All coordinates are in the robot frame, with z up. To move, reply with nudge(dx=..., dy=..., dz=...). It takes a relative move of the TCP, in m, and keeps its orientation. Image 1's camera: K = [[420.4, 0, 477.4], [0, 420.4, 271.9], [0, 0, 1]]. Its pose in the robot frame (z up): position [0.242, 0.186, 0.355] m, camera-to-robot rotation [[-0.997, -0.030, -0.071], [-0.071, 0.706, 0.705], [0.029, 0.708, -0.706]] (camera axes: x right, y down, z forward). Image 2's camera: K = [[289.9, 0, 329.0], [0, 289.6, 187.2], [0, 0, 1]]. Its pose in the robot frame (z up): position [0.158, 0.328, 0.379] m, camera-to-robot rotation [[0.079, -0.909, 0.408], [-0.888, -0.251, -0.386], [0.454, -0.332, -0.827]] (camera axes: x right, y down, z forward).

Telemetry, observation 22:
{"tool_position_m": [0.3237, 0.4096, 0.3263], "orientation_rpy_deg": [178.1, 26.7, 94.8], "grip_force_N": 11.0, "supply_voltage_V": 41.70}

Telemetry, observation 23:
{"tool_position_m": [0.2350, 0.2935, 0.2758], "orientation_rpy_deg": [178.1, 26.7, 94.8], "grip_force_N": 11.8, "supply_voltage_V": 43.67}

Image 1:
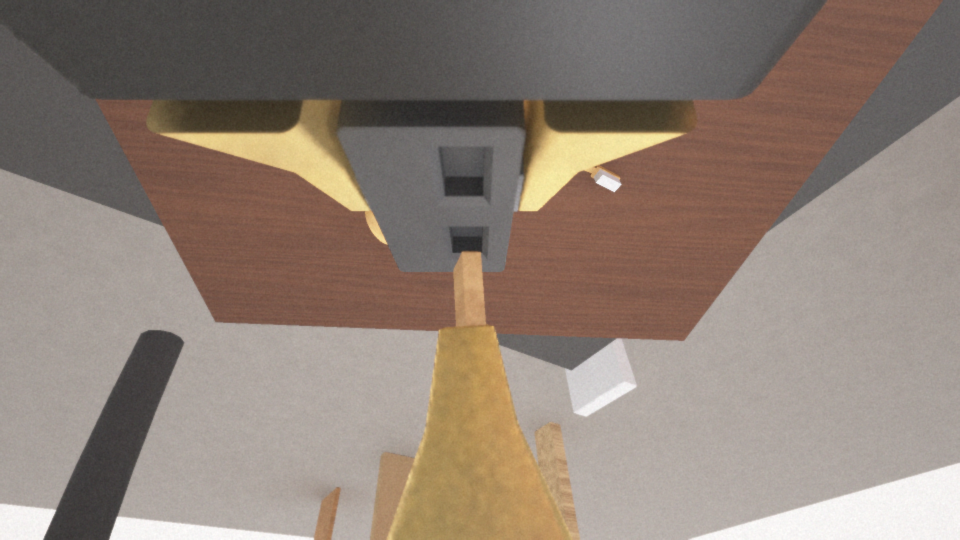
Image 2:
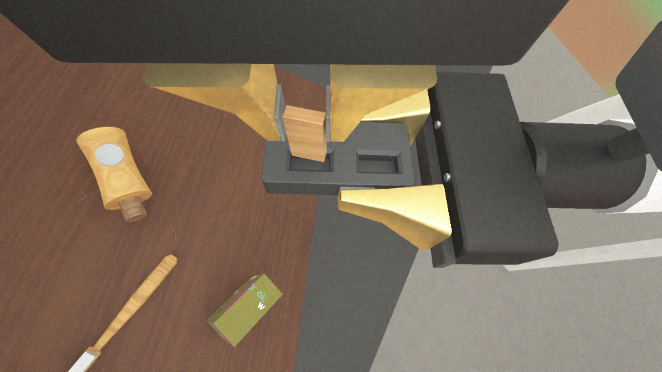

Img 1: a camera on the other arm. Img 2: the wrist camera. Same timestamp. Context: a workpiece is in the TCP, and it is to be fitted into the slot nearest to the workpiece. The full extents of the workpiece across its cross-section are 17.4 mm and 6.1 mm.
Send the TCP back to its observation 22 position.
nudge(dx=0.0887, dy=0.1161, dz=0.0505)
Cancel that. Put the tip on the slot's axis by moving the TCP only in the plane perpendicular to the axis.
nudge(dx=0.0000, dy=-0.0005, dz=0.0002)
